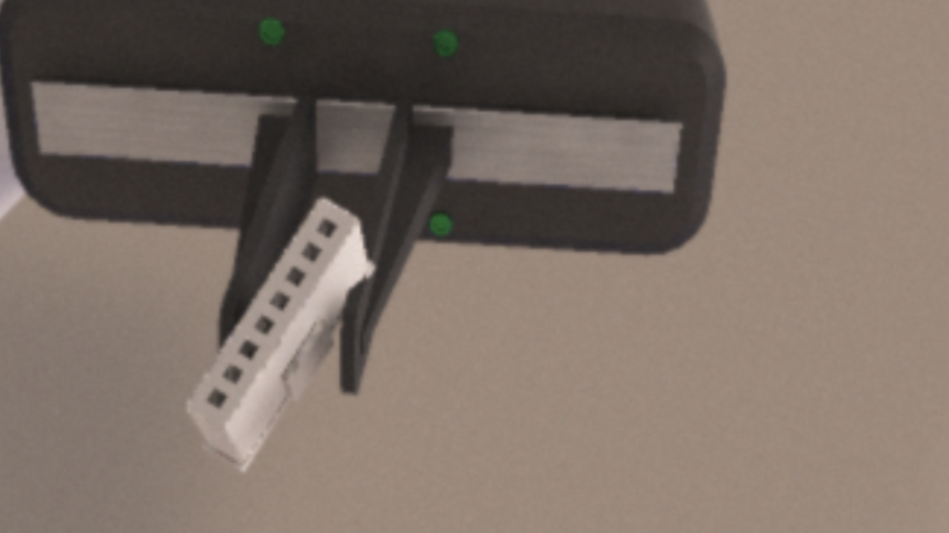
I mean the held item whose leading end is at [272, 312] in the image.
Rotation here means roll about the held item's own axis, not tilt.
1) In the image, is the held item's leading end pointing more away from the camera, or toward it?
toward
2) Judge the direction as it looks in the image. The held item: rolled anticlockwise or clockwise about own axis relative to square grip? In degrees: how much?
28° clockwise
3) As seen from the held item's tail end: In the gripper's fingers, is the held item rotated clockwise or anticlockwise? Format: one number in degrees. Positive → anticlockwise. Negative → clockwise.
28
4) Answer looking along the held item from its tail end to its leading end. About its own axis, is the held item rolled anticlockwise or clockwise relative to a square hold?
anticlockwise
